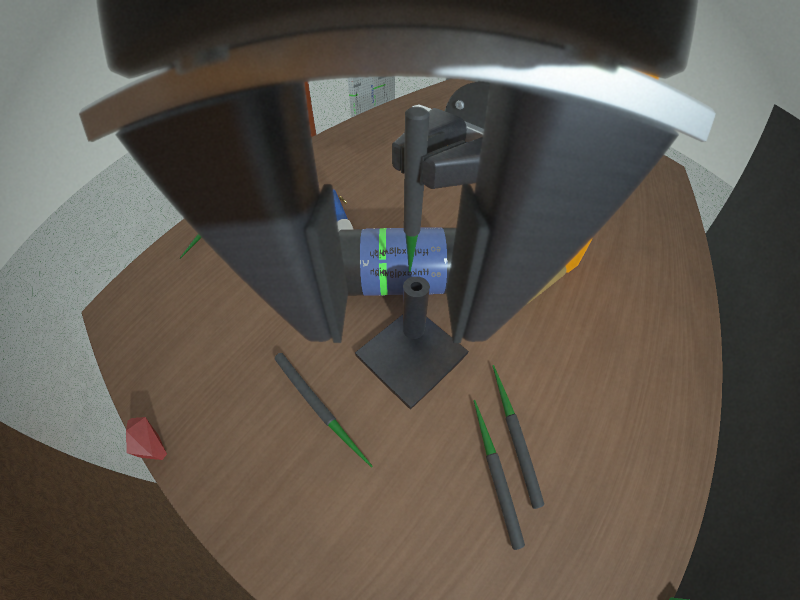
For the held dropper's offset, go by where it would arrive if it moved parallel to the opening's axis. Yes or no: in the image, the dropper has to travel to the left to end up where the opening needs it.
No
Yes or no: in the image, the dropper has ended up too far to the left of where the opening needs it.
Yes
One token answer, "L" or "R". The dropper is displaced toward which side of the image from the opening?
L
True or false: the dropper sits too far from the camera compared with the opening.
True
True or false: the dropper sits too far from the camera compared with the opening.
True
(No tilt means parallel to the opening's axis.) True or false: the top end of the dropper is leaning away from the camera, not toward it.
False
